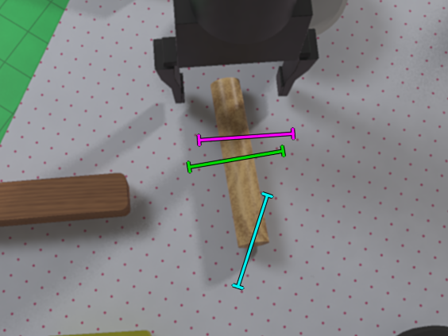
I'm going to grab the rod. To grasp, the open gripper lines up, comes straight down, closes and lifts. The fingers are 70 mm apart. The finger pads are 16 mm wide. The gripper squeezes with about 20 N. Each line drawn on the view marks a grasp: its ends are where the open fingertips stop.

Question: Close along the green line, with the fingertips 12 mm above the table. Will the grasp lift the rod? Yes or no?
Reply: Yes
